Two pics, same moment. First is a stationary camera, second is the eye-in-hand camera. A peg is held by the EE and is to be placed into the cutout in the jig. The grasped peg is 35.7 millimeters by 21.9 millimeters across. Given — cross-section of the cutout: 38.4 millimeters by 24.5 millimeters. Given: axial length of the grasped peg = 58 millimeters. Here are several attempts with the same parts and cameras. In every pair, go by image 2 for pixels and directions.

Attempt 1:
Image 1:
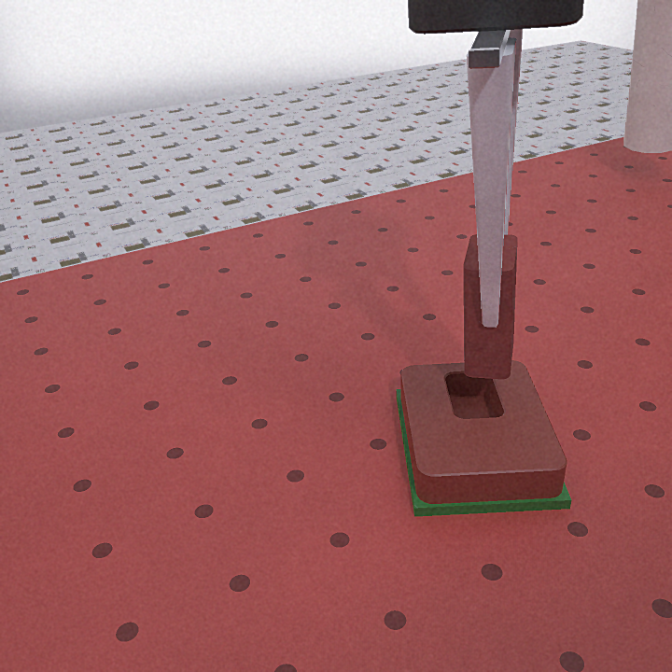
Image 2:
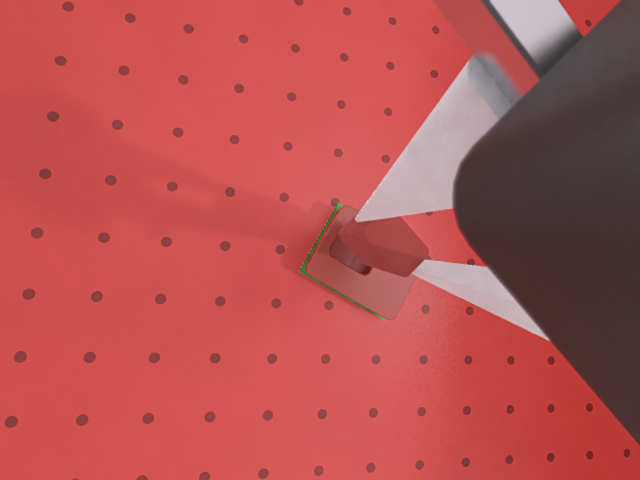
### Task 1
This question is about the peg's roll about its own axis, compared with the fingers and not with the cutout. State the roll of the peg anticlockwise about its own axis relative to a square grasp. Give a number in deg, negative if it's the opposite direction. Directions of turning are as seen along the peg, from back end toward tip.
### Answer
0
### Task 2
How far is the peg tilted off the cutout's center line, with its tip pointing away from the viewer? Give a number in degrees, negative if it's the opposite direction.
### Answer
+1
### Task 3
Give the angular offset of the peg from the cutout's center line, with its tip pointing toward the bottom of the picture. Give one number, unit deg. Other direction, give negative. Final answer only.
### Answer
-4
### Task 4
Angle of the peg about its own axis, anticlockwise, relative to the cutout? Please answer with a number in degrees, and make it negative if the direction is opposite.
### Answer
-16
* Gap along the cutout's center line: 19 mm

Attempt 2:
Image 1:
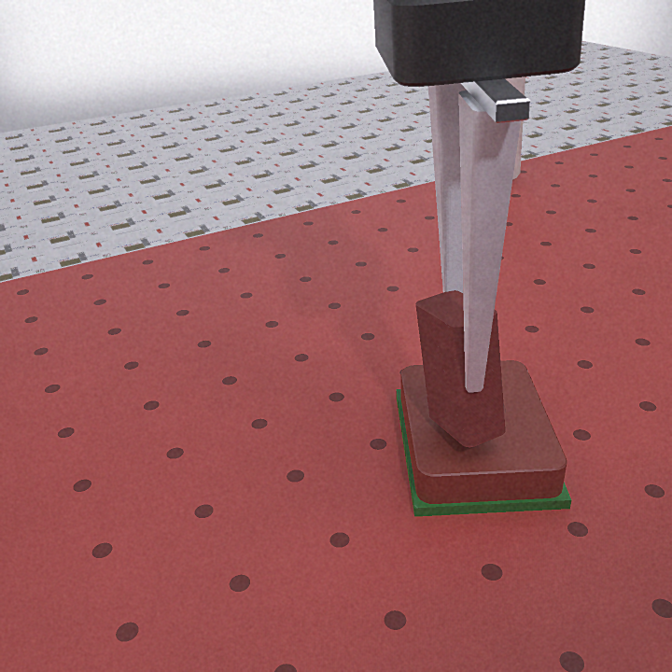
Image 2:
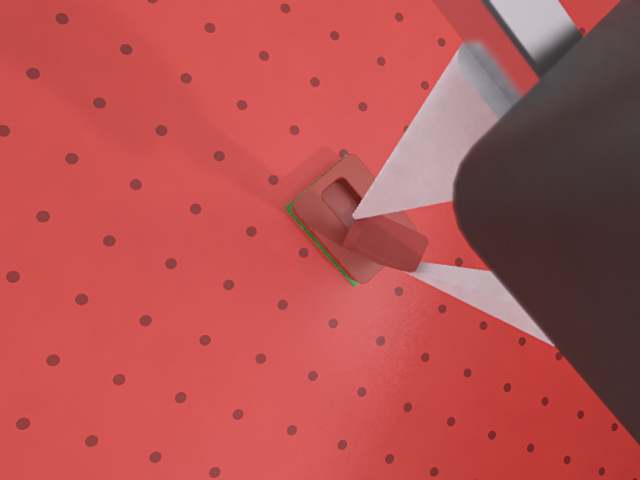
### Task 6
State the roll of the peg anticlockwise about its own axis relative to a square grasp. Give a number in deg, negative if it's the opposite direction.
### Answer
+22
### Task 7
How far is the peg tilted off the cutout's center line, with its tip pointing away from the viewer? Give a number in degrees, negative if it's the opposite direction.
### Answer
+9
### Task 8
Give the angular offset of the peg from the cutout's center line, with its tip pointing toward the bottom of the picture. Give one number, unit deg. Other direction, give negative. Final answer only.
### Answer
+3
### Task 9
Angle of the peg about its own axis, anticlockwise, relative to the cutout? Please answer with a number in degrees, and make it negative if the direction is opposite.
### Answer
+23
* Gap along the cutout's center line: 8 mm

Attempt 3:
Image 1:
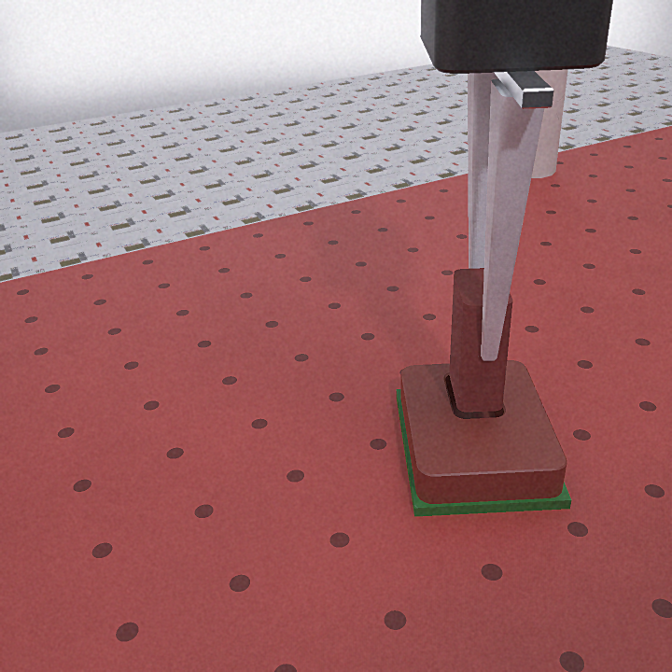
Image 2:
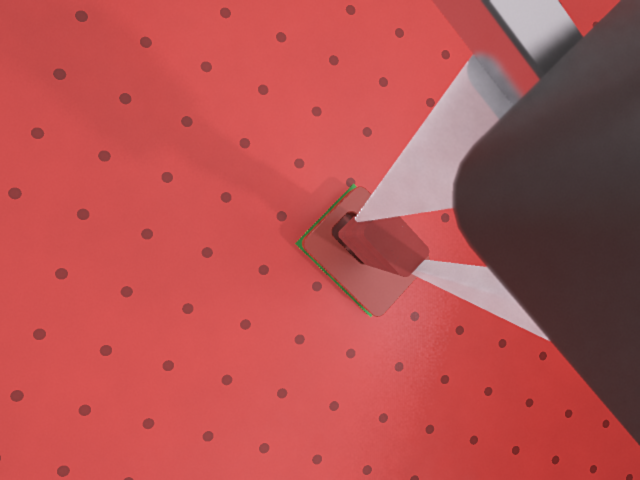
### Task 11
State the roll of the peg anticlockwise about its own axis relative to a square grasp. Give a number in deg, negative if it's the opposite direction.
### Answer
+1
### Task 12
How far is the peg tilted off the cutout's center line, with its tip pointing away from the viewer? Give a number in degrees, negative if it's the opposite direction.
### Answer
0
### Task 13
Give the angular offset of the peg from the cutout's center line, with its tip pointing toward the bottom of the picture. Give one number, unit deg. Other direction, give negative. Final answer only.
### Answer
0
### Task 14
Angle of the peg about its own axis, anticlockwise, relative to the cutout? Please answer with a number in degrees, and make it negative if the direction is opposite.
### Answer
-1
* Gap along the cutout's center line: 5 mm

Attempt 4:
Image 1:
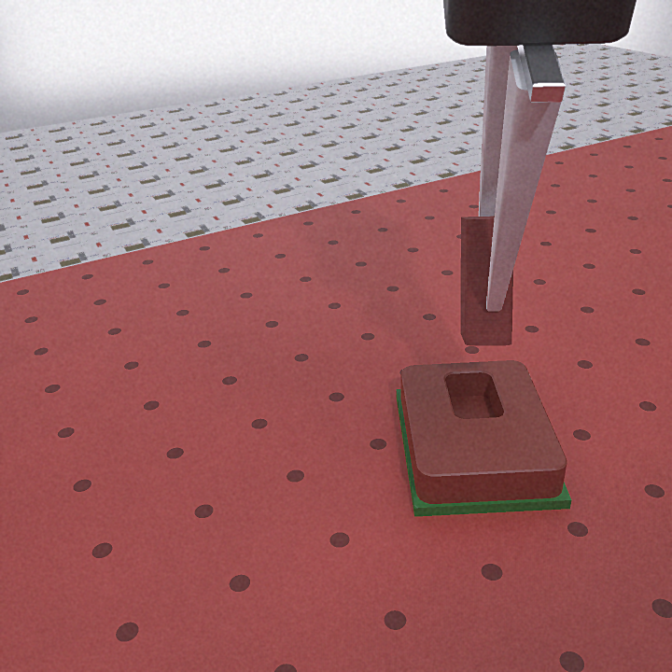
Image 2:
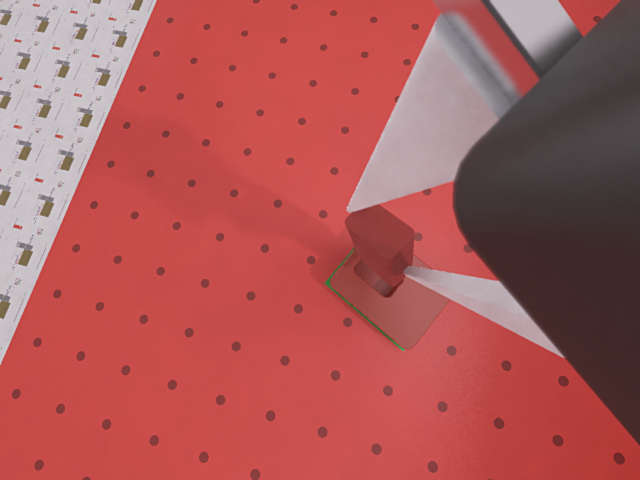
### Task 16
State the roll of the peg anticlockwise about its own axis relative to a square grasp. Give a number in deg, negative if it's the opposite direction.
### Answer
0
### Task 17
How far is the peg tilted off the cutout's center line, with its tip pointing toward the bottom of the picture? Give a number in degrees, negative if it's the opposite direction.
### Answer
+14
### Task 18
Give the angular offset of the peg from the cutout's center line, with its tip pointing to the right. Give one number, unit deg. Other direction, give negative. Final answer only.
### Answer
+15
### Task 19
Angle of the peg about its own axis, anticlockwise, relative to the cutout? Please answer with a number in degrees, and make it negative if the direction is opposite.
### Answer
-6
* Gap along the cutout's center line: 29 mm

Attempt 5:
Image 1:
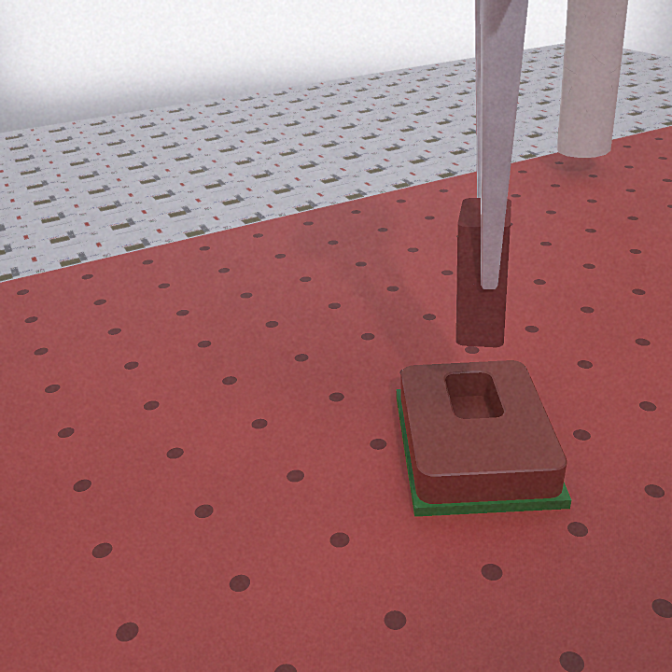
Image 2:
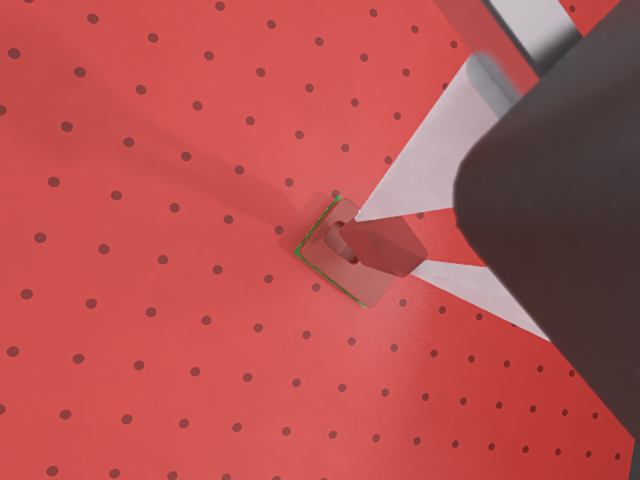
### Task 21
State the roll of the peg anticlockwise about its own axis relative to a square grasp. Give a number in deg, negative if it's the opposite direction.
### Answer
-5
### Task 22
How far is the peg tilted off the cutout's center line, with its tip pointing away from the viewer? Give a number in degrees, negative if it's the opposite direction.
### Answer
+2
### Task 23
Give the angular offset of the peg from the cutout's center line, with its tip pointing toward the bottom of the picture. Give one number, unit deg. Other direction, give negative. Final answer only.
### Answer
0
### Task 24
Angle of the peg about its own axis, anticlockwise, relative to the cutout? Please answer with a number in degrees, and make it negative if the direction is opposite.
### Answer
-14
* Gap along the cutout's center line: 38 mm
